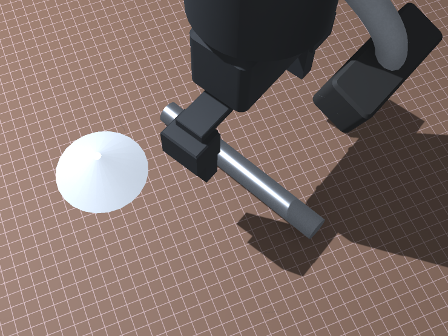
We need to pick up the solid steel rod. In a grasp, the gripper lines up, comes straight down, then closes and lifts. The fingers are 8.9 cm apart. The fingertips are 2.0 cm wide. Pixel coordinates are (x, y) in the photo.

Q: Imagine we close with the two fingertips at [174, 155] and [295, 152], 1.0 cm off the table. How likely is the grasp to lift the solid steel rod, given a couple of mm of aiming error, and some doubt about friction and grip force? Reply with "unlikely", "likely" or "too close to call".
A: too close to call
